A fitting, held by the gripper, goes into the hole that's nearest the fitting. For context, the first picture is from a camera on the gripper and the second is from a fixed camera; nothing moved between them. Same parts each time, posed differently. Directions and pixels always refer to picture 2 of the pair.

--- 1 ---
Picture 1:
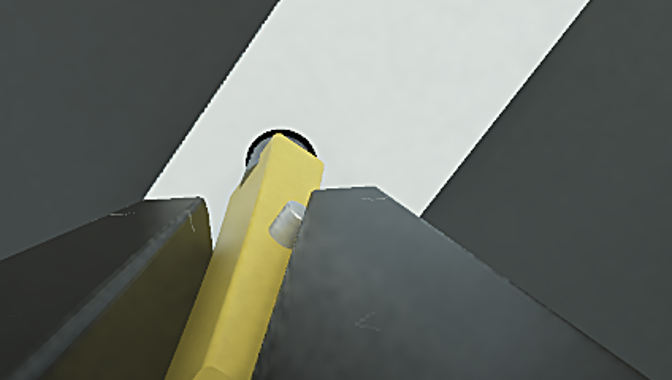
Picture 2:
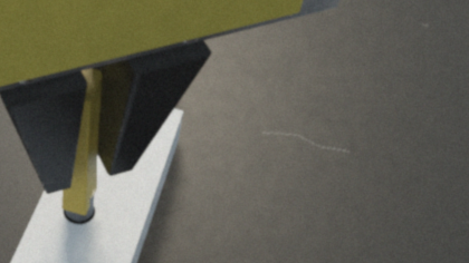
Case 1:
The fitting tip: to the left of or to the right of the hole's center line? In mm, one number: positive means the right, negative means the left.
0
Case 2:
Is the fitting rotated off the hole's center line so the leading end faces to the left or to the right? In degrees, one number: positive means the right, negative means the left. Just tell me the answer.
0
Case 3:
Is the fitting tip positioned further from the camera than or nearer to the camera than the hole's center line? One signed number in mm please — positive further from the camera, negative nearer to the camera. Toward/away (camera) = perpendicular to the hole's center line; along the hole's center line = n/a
0
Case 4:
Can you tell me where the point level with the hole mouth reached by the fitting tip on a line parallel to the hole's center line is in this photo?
(79,210)

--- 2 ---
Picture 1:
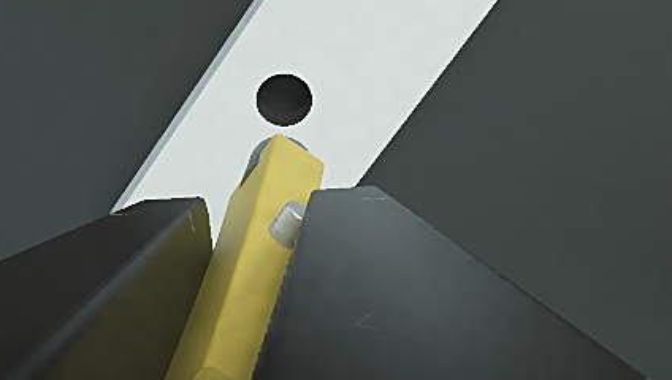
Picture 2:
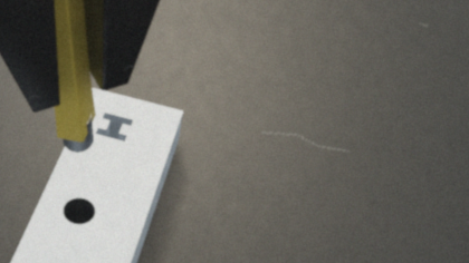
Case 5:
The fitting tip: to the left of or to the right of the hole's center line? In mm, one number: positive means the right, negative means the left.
-1
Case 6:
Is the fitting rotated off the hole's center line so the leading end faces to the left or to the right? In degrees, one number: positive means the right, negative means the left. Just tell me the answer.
6
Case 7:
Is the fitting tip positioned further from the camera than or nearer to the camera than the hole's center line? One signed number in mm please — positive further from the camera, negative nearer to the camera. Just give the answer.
2
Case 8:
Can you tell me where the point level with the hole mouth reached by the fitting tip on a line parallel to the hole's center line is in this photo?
(77,206)

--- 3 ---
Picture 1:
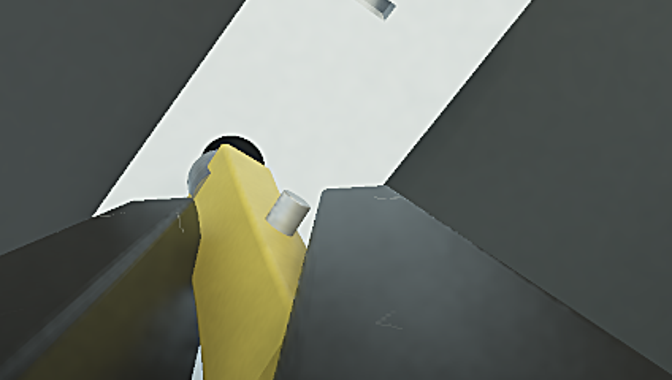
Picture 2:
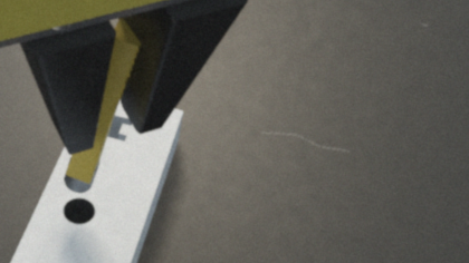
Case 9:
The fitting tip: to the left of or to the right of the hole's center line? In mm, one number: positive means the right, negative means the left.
-1
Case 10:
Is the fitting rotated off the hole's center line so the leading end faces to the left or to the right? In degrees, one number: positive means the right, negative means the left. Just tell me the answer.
-13
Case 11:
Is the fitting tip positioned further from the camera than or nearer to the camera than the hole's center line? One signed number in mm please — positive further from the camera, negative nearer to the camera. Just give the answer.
2
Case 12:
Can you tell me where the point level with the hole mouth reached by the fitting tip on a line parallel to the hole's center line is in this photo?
(76,205)
